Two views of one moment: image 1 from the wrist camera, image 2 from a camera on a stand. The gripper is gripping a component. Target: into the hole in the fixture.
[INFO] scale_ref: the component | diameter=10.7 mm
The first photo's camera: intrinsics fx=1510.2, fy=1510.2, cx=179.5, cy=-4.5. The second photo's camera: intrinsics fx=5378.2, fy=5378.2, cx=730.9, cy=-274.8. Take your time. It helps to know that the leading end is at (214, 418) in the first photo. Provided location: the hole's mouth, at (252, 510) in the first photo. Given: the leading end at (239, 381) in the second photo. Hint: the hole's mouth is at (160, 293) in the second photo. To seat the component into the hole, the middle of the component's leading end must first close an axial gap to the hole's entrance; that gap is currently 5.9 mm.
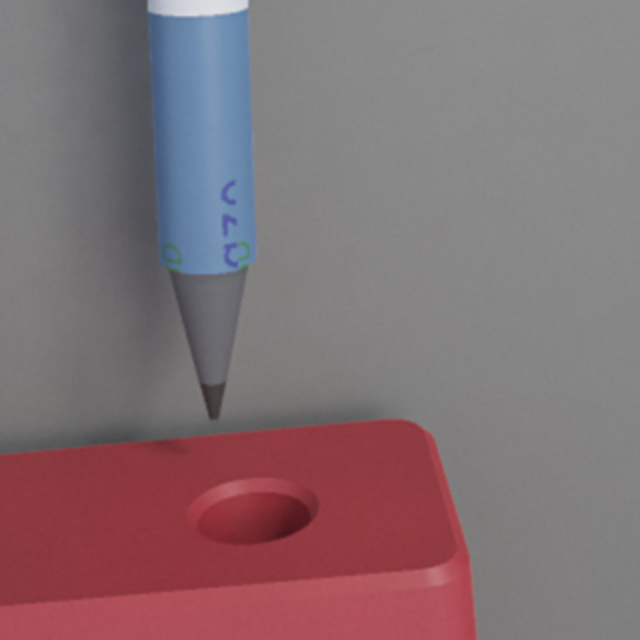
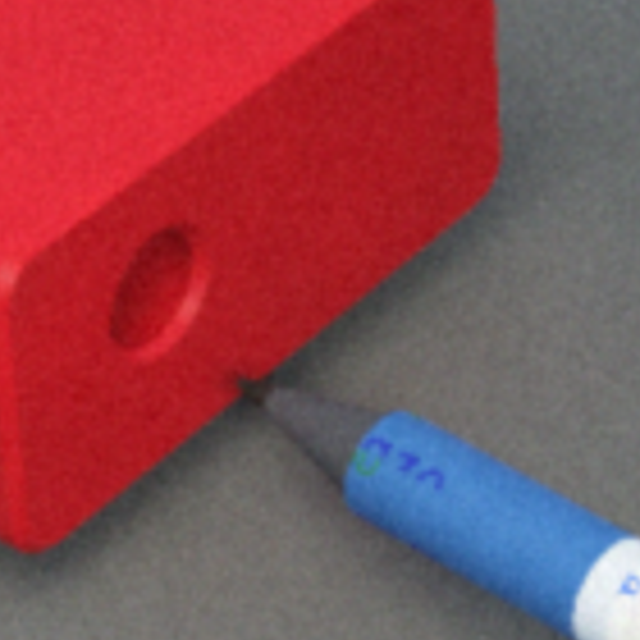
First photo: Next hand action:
Tilt the component's back end 4.2° left, pivoting on its leading end. Move the component 3.0 mm right and 10.2 mm towards the camera. Then slide it straight in.
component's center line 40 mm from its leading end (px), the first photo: (200, 63)
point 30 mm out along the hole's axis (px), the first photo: (221, 235)
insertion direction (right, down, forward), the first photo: [0.11, 0.98, 0.15]
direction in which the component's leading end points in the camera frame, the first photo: [0.04, 0.99, 0.14]
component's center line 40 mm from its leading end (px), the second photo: (561, 564)
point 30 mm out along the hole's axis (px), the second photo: (414, 411)
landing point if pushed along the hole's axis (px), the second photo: (191, 358)
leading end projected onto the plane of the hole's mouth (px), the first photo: (220, 468)
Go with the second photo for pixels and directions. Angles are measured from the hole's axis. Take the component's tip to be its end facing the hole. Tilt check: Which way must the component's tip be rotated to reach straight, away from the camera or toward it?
The tip must be rotated 2.3° toward the camera.
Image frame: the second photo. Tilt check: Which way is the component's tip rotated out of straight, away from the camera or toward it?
The tip is rotated 2.3° away from the camera.
